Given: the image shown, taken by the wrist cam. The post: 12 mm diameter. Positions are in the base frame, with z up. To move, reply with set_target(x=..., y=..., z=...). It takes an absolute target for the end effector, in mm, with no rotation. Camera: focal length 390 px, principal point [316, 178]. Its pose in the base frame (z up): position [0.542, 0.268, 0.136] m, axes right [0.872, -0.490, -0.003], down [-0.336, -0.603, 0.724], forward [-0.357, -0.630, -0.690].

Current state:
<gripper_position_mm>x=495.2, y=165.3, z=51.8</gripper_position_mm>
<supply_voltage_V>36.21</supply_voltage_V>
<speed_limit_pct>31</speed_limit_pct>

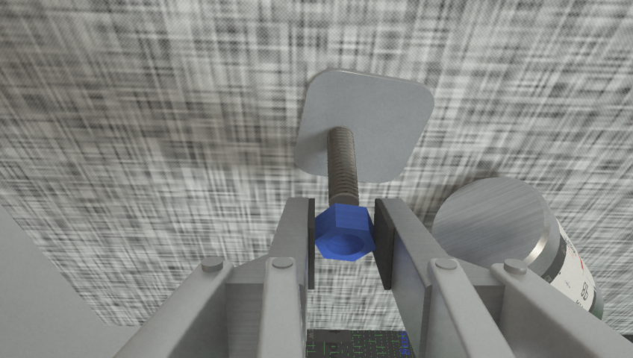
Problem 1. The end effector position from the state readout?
x=495.2, y=165.3, z=51.8
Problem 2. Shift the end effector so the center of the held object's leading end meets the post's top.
set_target(x=495.5, y=165.0, z=43.8)
